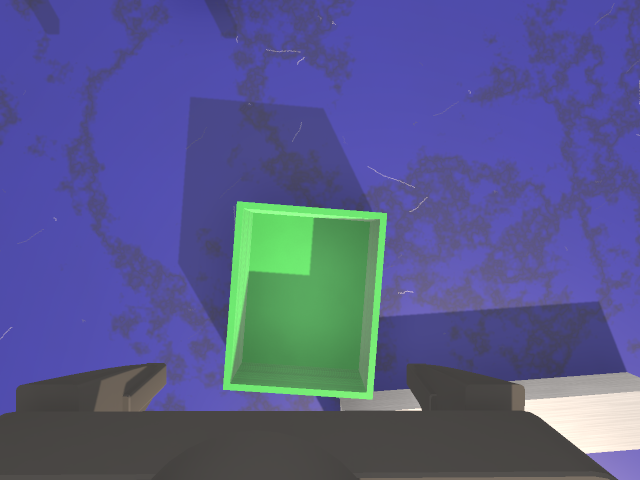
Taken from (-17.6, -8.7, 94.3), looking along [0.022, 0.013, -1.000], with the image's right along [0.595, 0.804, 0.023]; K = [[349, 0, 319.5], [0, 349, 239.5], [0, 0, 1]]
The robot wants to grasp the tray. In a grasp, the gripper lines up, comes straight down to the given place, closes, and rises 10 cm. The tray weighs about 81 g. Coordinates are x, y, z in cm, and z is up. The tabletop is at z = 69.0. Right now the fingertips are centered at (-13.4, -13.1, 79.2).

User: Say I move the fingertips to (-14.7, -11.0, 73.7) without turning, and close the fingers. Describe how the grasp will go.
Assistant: The fingers miss it, and close on air.

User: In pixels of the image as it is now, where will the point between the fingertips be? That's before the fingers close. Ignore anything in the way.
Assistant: (309, 298)
